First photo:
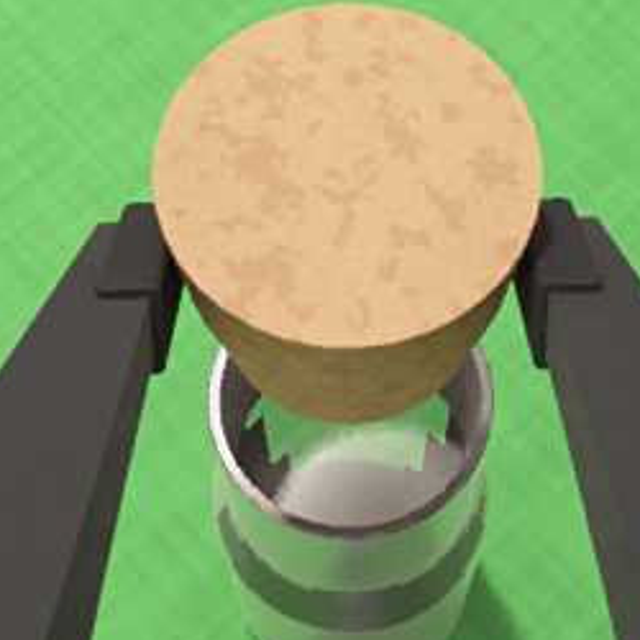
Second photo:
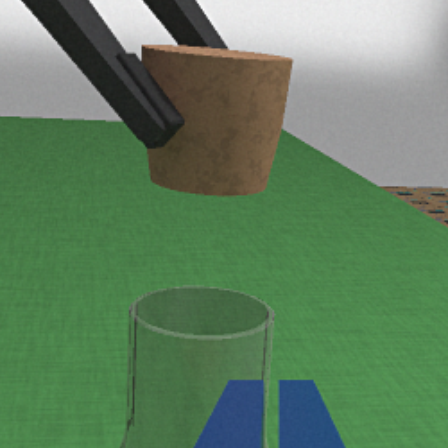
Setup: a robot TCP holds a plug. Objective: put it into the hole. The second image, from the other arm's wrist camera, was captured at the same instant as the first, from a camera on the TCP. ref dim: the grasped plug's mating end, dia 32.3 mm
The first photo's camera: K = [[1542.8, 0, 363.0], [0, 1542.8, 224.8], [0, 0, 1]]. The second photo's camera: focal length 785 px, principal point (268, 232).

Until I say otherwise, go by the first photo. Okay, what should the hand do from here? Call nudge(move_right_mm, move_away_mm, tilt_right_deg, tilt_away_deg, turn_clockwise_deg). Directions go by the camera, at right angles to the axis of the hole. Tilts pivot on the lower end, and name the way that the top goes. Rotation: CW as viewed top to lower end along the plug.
nudge(0.0, 0.2, 0, -1, 0)
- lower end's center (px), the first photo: (349, 301)
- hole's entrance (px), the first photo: (350, 396)
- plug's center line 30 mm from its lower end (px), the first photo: (347, 166)
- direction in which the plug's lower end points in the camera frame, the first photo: [0.00, 0.44, 0.90]
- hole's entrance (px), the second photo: (202, 309)
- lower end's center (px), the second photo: (208, 182)
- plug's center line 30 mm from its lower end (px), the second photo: (218, 52)
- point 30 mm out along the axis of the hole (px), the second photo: (208, 190)
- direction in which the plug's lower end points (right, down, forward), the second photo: [-0.09, 0.96, 0.27]
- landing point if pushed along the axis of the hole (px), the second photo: (201, 309)
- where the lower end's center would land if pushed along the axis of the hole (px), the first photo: (350, 397)
